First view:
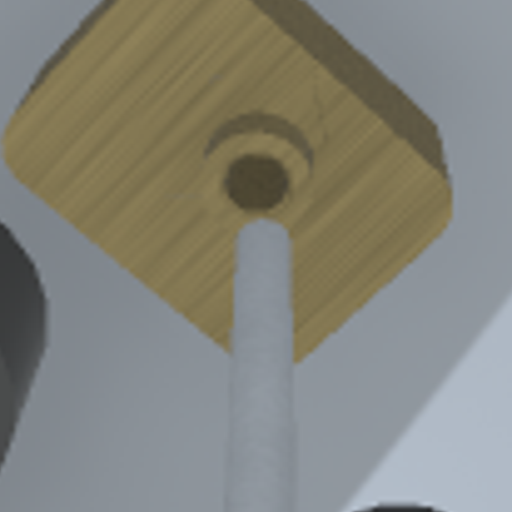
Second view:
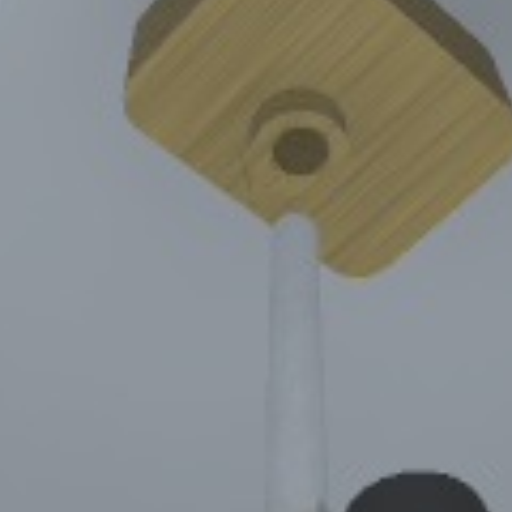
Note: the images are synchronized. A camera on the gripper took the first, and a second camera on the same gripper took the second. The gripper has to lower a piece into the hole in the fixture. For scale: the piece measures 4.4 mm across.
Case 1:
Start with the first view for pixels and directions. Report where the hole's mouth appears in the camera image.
(256, 185)
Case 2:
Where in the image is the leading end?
(263, 243)
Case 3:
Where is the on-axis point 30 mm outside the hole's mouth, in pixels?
(235, 354)
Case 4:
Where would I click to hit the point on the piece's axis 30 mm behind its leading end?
(260, 483)
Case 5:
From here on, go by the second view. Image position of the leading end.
(294, 233)
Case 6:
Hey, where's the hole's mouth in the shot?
(300, 154)
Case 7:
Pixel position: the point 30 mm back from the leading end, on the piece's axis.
(296, 448)
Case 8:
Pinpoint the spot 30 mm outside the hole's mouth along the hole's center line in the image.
(318, 344)
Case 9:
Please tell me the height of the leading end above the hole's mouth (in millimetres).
13.3 mm
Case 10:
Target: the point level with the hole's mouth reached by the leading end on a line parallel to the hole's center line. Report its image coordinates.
(288, 160)
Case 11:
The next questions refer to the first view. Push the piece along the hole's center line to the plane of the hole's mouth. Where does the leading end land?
(269, 179)
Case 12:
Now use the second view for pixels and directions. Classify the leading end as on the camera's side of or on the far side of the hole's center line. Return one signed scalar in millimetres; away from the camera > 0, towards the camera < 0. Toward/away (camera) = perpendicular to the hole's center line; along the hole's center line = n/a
0.5
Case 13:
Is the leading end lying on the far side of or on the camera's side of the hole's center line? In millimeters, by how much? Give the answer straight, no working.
Far side, 0.5 mm
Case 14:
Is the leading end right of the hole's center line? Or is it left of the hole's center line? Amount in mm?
Left, 1.3 mm
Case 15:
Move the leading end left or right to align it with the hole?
Right
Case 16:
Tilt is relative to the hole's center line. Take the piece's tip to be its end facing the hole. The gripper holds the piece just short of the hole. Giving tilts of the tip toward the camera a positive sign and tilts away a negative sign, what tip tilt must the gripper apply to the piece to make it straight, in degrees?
+4.2°
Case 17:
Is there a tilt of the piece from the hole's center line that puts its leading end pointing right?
Yes
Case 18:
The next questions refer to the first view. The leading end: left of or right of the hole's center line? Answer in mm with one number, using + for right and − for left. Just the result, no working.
1.2
